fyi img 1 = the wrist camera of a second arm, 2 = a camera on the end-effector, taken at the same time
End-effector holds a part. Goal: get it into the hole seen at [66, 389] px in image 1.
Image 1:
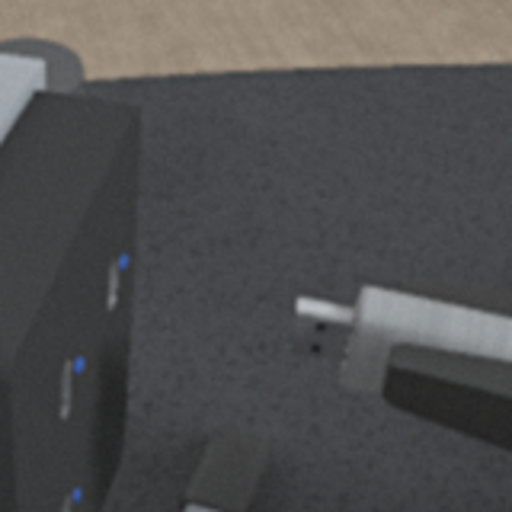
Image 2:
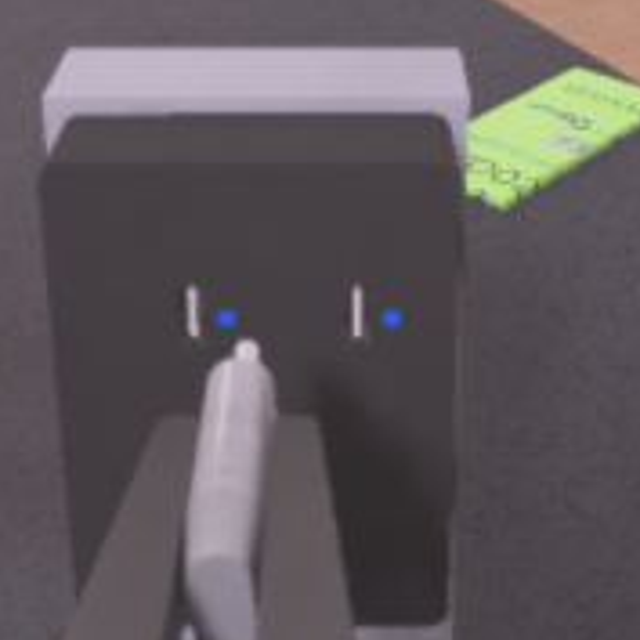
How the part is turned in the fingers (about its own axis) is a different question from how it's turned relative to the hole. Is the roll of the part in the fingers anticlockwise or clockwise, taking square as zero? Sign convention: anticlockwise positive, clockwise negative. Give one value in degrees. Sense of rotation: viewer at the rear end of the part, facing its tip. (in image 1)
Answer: 4
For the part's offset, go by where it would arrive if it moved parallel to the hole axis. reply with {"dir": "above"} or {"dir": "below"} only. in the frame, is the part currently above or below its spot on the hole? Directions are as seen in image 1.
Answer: {"dir": "above"}
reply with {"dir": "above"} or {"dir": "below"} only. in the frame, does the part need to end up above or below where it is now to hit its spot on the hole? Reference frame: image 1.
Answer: {"dir": "below"}
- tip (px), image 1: [292, 324]
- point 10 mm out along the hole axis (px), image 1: [145, 408]
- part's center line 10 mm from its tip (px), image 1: [374, 342]
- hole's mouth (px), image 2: [192, 317]
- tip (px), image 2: [250, 373]
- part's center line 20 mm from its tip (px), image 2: [234, 507]
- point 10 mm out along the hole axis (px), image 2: [182, 365]
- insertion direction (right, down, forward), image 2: [0.01, -0.34, 0.94]
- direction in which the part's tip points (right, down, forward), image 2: [0.01, -0.34, 0.94]
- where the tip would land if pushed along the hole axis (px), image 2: [264, 249]
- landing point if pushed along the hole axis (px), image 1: [89, 280]
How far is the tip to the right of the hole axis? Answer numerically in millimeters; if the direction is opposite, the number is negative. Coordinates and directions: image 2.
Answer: 8
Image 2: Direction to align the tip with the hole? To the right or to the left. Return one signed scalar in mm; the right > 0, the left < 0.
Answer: -8
